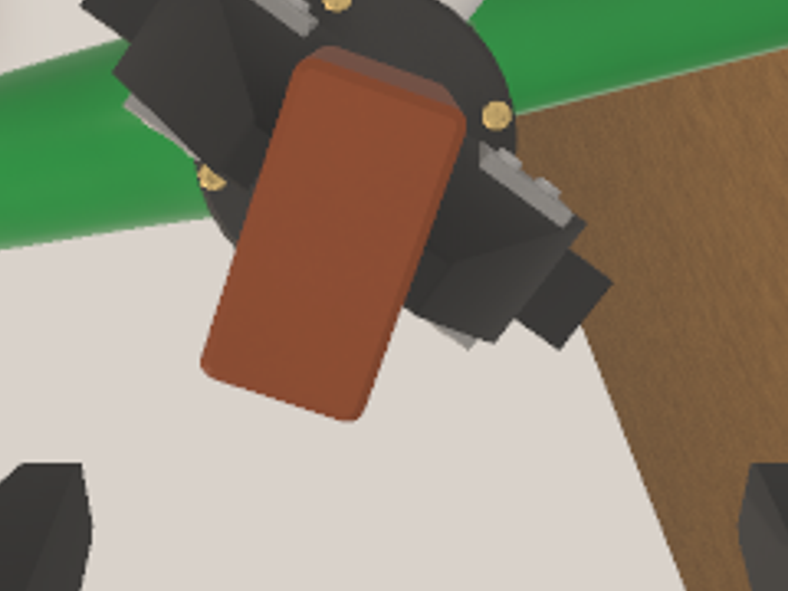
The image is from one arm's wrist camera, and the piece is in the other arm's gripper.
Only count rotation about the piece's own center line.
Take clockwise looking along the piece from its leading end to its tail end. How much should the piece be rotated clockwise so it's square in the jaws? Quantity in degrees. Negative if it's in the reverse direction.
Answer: 17
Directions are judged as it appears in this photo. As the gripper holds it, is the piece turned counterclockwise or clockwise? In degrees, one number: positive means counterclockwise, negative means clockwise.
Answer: 17
